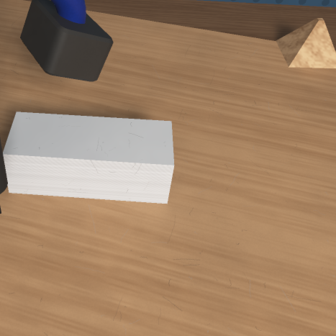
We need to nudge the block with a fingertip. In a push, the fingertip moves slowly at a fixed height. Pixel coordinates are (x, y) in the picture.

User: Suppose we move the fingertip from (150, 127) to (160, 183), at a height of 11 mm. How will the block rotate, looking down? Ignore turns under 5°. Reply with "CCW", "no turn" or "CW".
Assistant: CW

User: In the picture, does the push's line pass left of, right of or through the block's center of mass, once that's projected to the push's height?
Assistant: Right of it

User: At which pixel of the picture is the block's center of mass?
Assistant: (90, 156)

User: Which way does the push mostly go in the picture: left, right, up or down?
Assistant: down
